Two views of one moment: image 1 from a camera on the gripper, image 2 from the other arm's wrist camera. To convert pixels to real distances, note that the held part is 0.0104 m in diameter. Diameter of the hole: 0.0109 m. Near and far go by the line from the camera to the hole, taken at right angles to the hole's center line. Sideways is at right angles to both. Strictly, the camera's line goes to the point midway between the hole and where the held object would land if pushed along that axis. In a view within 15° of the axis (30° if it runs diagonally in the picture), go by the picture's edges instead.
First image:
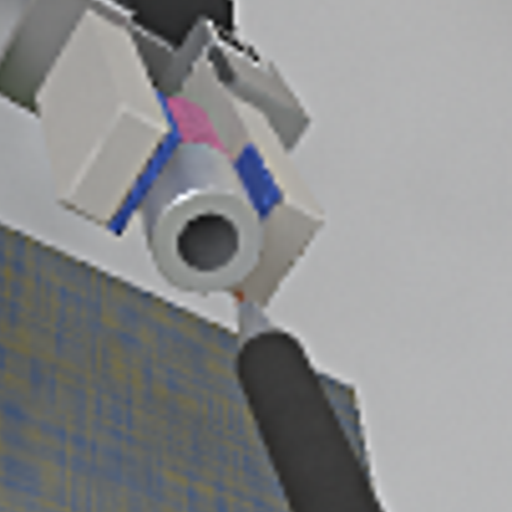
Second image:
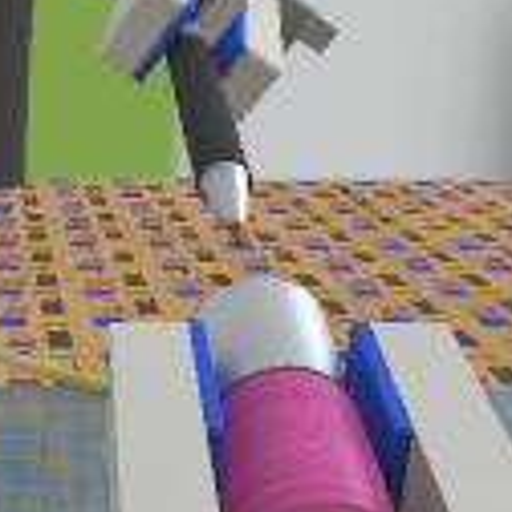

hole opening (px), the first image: [208, 242]
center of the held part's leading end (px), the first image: [238, 292]
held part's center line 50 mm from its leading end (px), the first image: [315, 465]
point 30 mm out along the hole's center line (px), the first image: [241, 323]
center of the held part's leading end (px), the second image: [241, 244]
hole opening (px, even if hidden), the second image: [257, 334]
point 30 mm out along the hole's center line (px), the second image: [232, 236]
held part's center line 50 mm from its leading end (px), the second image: [207, 123]
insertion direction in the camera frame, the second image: [0.00, 0.46, -0.89]
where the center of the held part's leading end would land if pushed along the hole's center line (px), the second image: [262, 321]
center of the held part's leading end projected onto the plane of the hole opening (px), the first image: [212, 231]
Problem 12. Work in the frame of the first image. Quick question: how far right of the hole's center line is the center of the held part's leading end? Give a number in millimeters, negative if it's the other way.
1
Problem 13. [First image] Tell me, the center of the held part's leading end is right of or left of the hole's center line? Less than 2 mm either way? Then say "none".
none
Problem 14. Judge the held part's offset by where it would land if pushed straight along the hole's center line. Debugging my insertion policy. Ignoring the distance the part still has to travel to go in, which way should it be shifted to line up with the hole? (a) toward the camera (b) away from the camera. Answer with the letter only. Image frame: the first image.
b
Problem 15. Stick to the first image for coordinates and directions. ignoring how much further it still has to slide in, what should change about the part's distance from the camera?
make it farther
